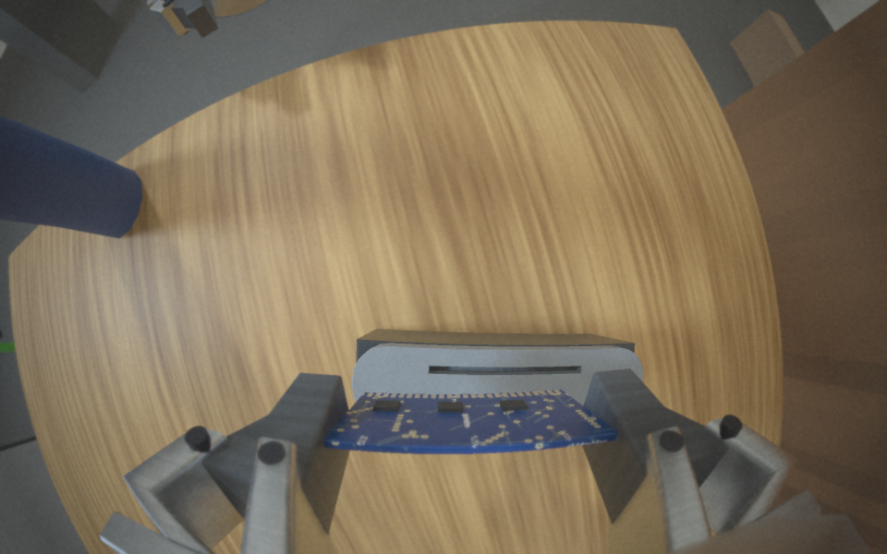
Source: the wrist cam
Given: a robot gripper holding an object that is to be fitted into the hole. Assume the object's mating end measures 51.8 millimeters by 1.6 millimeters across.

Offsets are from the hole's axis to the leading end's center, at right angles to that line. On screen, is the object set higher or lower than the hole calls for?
lower
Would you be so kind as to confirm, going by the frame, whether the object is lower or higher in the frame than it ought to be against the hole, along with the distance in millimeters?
Lower, 1 mm
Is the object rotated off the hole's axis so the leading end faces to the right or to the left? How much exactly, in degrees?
Right, 2 deg
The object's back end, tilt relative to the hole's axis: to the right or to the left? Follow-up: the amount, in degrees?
Left, 2 deg
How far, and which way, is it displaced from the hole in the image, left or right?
17 mm left
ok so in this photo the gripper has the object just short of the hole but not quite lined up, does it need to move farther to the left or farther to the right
farther to the right
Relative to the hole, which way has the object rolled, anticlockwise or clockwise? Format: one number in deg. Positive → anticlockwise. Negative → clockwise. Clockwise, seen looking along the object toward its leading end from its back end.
+2
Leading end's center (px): (464, 396)
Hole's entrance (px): (509, 371)
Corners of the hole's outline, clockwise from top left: (429, 366), (582, 366), (581, 373), (429, 373)
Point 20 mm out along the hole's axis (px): (524, 386)
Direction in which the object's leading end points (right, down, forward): [0.00, 0.06, 1.00]
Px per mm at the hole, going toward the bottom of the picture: 2.9
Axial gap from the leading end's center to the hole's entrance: 25 mm
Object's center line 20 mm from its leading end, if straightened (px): (473, 424)
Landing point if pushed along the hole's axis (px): (457, 375)
